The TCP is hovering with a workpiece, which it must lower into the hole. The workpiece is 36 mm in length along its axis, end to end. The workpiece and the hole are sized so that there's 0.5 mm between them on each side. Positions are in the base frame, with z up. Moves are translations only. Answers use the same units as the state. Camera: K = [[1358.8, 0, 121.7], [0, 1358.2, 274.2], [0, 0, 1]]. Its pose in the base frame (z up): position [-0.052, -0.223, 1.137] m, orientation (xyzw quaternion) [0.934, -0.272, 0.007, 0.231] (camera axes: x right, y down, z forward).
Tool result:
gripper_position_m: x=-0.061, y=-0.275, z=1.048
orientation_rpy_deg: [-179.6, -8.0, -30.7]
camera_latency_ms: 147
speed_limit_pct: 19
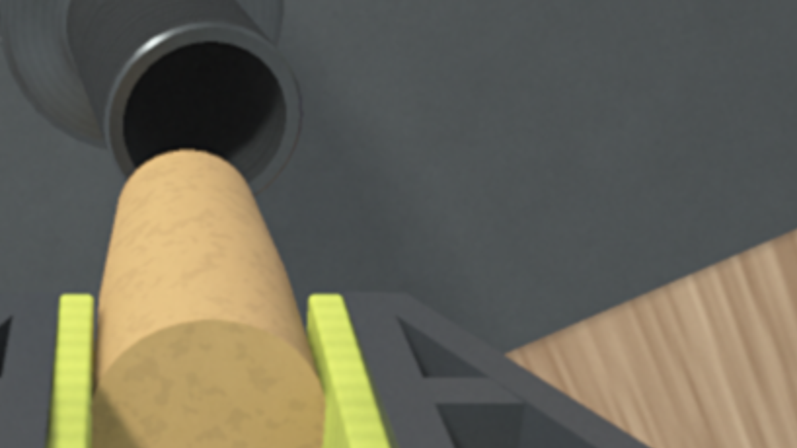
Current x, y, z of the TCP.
x=-0.061, y=-0.275, z=1.048
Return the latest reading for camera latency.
147 ms
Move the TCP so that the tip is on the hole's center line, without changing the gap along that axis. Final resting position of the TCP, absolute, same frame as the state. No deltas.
x=-0.055, y=-0.273, z=1.048
